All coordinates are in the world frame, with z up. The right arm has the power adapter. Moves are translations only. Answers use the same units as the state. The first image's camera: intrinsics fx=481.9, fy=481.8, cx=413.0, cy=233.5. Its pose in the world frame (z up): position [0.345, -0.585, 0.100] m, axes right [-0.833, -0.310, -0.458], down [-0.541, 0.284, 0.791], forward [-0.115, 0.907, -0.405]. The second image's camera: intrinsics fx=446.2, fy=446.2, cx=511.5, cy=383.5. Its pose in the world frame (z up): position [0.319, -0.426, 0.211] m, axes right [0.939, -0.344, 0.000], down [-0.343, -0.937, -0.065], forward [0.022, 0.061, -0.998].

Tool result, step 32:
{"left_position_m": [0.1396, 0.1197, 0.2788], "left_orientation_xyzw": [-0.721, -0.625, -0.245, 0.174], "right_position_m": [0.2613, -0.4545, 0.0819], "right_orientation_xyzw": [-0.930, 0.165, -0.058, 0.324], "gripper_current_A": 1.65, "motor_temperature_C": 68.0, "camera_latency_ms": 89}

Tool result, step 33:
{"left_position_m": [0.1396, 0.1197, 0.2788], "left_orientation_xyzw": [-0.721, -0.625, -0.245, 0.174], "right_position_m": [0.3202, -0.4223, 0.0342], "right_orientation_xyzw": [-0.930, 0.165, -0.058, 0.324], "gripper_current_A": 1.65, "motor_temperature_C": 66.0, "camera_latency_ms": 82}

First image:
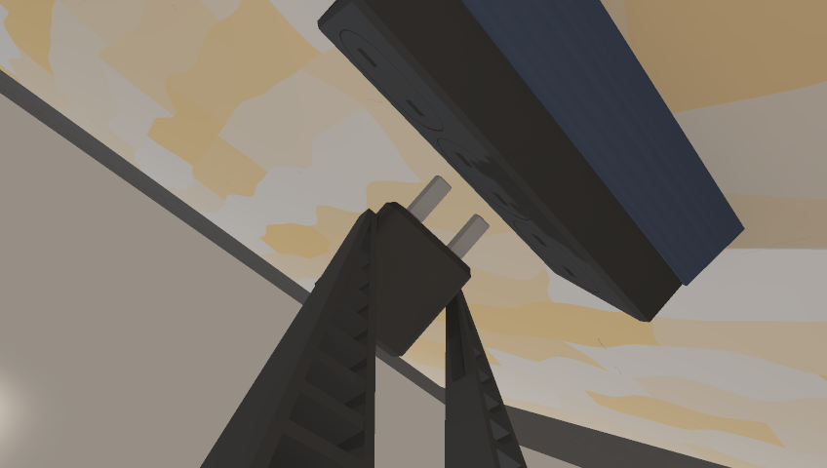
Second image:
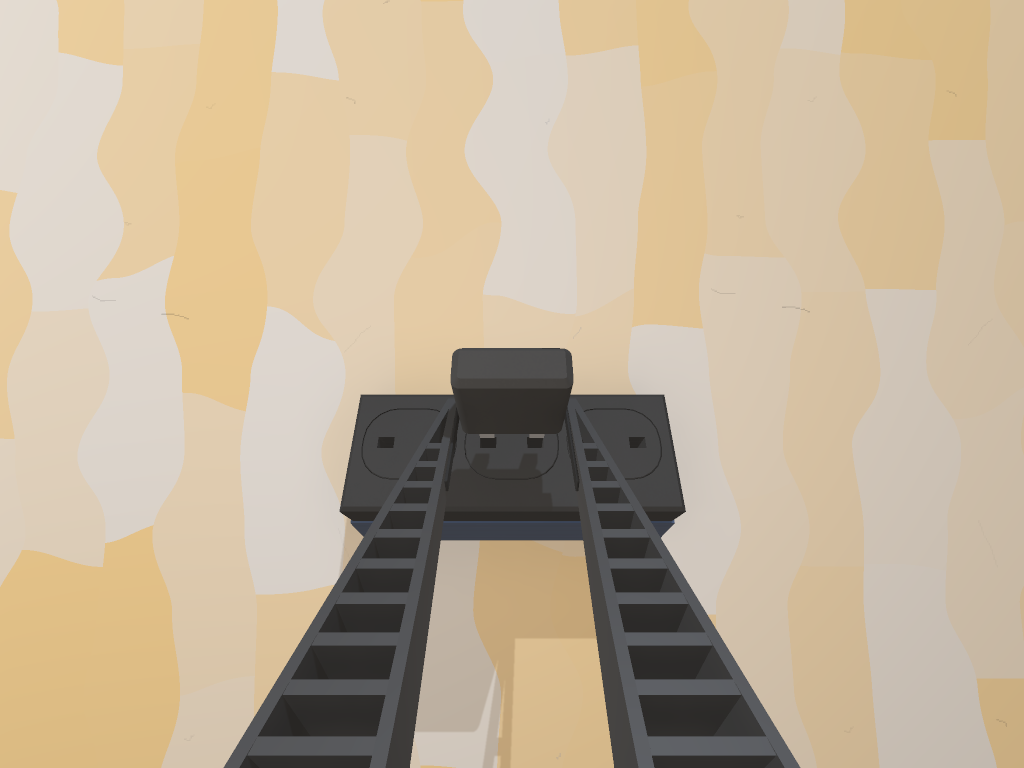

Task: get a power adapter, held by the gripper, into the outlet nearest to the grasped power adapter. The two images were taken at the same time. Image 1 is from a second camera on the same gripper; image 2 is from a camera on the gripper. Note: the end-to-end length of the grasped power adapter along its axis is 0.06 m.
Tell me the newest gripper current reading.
1.65 A
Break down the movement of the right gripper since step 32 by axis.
[0.0589, 0.0322, -0.0477]
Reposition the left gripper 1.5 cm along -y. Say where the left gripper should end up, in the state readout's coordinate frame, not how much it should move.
[0.1396, 0.1047, 0.2788]
